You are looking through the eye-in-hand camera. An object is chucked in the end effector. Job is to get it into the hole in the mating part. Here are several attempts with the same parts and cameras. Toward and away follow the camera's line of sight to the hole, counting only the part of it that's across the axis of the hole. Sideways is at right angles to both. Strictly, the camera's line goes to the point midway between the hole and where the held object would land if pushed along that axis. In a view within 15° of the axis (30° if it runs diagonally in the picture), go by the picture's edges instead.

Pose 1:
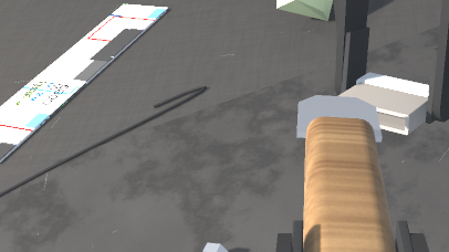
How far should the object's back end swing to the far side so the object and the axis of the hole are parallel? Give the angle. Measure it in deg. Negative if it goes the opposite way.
+25
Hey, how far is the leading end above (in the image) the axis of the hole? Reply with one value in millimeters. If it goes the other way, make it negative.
+11.5
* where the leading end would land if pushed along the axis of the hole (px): (371, 75)

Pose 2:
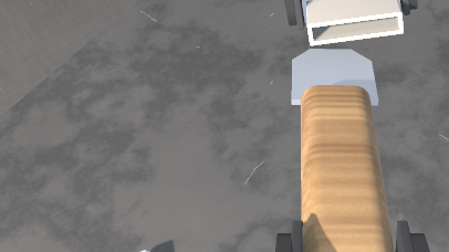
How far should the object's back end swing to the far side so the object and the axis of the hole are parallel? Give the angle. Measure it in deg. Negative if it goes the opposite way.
-3
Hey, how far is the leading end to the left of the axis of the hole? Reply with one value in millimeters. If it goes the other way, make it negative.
+8.6
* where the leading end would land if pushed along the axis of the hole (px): (330, 46)

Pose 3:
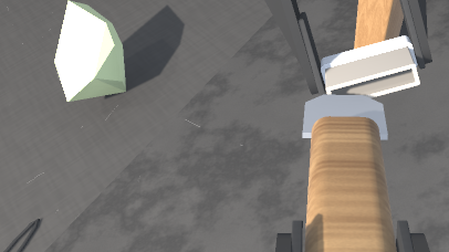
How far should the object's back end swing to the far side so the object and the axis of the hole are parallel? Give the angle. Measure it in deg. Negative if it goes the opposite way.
-1
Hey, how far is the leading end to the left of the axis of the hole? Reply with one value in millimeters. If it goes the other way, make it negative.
+9.9
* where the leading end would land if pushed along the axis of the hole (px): (343, 93)

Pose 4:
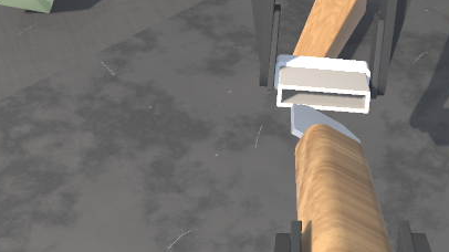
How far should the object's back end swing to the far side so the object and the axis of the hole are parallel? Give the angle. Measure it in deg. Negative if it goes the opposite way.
+3
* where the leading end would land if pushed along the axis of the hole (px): (324, 113)
